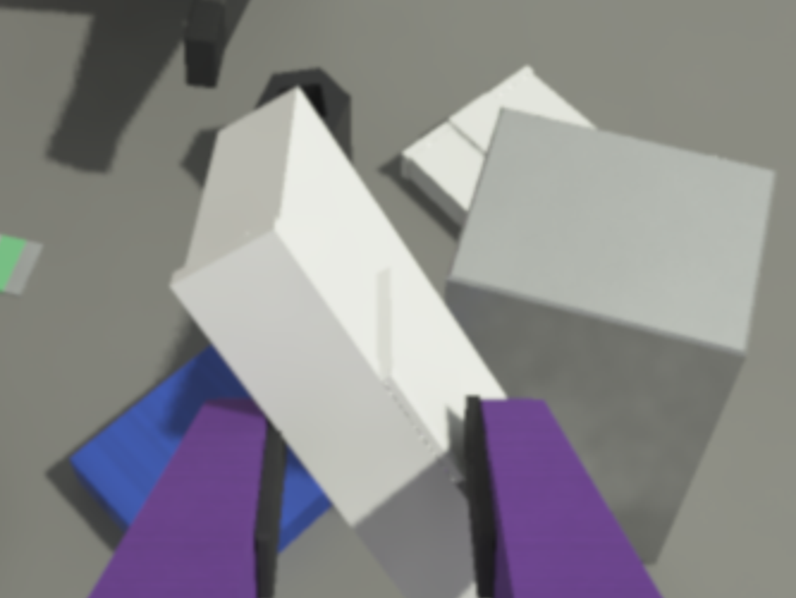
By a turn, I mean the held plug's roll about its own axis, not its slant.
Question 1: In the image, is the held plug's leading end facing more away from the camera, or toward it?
Away
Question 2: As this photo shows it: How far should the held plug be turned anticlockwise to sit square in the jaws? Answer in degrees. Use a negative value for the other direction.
-31.1
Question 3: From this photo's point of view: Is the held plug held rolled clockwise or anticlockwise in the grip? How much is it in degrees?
Anticlockwise, 31.1 degrees
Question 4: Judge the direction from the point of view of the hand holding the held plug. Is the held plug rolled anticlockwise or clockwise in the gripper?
Anticlockwise
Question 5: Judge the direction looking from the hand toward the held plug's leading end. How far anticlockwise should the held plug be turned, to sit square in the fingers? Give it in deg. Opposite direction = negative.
-31.1
